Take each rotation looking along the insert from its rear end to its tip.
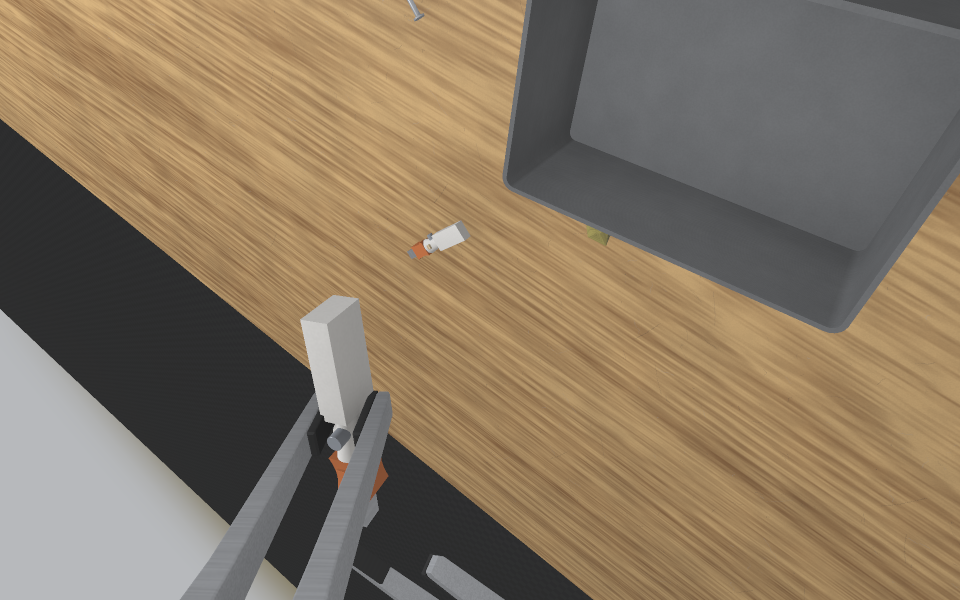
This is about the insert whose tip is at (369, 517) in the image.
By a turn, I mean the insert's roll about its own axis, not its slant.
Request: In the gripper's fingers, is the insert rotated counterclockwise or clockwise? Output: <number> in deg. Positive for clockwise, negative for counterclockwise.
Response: 18
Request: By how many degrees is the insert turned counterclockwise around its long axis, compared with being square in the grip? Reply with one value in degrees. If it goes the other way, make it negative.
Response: -18
